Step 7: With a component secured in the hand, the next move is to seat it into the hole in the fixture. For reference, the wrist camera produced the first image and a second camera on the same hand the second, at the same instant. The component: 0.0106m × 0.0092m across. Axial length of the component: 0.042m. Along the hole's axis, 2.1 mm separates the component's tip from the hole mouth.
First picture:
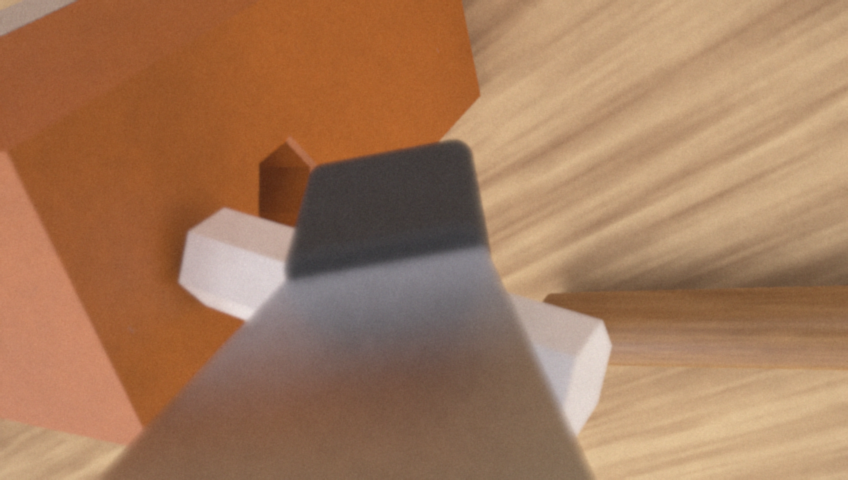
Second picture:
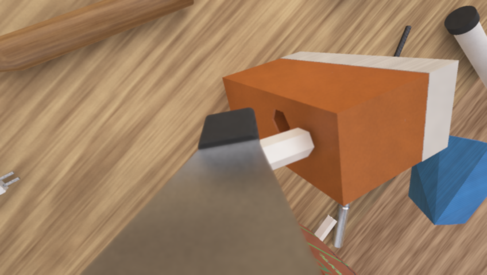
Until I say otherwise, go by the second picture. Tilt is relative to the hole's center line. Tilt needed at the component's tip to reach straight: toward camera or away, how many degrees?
Toward, 10°

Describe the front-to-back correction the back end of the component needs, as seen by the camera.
Leaning away from the camera
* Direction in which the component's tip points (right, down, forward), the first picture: [-0.85, -0.24, 0.47]
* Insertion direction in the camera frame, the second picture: [0.88, -0.36, 0.31]
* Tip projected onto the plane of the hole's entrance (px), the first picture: (199, 255)
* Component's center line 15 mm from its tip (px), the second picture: (268, 154)

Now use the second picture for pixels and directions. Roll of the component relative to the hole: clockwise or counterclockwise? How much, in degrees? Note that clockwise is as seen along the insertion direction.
Clockwise, 2°

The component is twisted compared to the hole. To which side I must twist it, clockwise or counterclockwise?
Counterclockwise
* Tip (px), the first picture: (215, 256)

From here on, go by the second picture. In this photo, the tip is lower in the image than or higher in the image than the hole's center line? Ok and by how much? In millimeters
Lower, 9.8 mm

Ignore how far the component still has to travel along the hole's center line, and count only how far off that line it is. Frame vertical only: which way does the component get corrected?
Toward the top

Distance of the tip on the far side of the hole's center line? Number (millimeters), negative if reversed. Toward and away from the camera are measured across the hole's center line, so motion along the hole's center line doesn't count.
-14.0

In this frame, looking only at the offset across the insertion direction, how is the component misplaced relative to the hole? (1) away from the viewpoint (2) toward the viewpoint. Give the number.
2
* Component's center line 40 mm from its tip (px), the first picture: (564, 373)
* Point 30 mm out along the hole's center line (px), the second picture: (213, 151)
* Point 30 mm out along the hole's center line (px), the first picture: (518, 196)
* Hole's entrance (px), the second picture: (280, 123)
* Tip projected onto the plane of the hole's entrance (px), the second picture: (307, 139)
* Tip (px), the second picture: (302, 142)
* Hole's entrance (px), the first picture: (288, 190)

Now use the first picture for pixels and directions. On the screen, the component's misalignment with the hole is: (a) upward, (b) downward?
(b) downward
